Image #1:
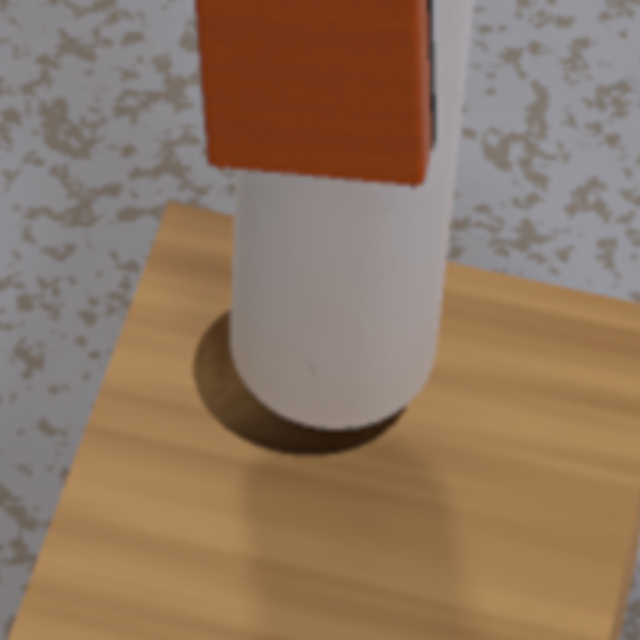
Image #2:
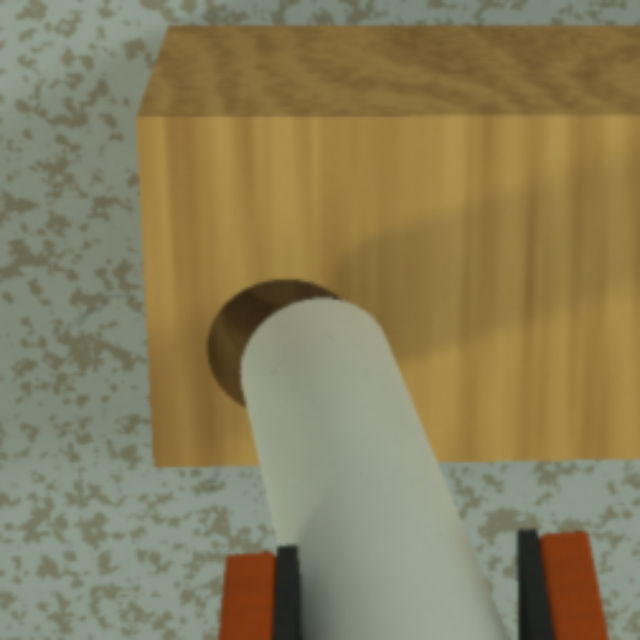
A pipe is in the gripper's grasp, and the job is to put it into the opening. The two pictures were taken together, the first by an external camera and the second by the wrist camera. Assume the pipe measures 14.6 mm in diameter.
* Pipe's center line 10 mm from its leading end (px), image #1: x=338, y=259
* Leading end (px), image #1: x=333, y=339
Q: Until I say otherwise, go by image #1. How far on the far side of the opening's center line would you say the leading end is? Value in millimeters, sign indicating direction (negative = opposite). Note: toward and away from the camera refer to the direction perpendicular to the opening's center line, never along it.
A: -4
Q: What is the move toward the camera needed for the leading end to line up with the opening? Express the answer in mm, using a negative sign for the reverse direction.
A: -4
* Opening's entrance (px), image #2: x=286, y=349
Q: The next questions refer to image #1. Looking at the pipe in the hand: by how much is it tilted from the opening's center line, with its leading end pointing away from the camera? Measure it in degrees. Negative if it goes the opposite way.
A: 10
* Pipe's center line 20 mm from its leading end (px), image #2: x=352, y=481
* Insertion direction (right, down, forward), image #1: [-0.03, 0.77, 0.64]
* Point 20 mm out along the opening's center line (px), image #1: x=321, y=175
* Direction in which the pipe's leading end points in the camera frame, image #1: [0.00, 0.64, 0.77]
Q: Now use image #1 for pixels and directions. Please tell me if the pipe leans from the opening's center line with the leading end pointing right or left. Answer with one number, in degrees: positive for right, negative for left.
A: 1
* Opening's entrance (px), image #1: x=303, y=372
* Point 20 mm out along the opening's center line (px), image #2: x=276, y=461
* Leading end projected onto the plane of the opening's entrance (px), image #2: x=317, y=327
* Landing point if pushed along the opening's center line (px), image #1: x=326, y=411
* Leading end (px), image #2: x=315, y=366
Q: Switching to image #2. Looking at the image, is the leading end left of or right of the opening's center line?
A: Right
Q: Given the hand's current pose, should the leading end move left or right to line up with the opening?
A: Left
